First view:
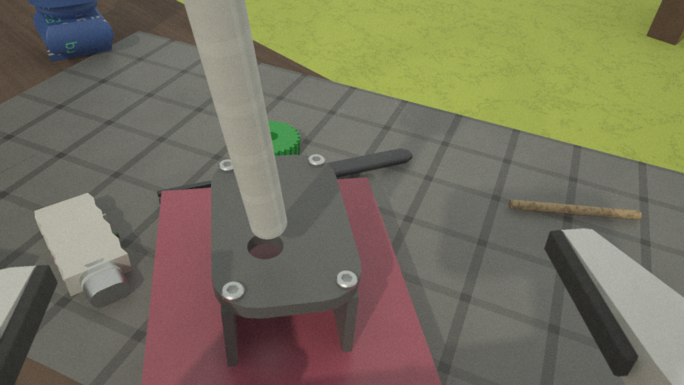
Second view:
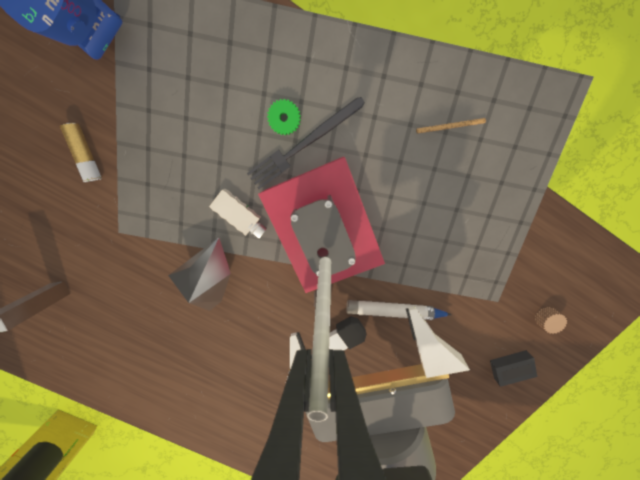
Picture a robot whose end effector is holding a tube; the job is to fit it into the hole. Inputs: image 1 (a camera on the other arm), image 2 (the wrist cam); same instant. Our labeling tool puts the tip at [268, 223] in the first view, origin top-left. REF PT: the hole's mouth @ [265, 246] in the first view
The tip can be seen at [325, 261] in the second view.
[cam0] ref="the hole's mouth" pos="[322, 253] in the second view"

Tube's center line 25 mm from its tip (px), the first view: [254, 164]
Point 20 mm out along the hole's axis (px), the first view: [263, 192]
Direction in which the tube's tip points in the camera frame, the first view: [0.02, 0.59, 0.81]
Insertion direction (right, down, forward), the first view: [-0.06, 0.77, 0.64]
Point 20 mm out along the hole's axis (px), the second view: [322, 261]
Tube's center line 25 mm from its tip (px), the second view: [324, 281]
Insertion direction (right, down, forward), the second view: [0.01, -0.31, 0.95]
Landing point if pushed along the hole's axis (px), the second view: [325, 256]
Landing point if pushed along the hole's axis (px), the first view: [269, 255]
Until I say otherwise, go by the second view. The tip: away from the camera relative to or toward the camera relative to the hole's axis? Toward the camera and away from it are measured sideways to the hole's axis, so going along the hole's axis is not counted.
Away
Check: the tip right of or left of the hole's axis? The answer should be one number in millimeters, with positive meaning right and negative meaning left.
2.3
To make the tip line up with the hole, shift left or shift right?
Left
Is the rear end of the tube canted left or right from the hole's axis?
Left
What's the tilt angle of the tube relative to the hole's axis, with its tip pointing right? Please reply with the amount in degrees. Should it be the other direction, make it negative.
2
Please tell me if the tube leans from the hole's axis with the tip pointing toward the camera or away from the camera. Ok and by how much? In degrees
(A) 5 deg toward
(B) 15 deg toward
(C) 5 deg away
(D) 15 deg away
B
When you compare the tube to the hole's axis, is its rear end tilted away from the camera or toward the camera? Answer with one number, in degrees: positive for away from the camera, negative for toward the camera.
15
